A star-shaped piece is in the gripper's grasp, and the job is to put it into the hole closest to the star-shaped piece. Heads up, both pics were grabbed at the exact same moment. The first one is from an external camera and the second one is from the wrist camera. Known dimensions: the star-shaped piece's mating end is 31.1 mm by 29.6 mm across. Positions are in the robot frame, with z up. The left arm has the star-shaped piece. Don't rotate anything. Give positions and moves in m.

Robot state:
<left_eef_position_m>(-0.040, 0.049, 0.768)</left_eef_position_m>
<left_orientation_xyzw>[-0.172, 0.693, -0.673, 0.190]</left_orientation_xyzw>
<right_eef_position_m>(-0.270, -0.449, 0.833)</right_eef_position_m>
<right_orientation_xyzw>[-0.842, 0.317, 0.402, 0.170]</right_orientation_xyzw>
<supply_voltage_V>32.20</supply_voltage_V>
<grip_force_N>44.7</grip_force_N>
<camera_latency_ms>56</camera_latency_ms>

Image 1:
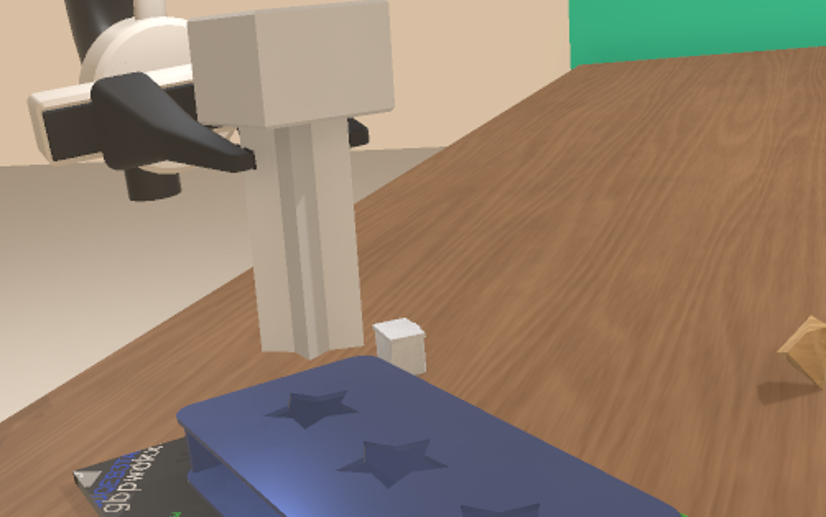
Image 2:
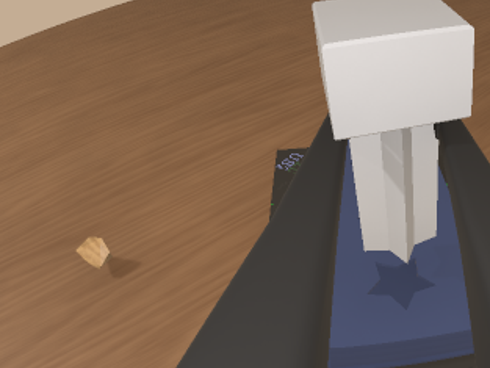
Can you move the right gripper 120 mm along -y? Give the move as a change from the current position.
(0.000, -0.120, 0.000)
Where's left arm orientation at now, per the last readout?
[-0.172, 0.693, -0.673, 0.190]
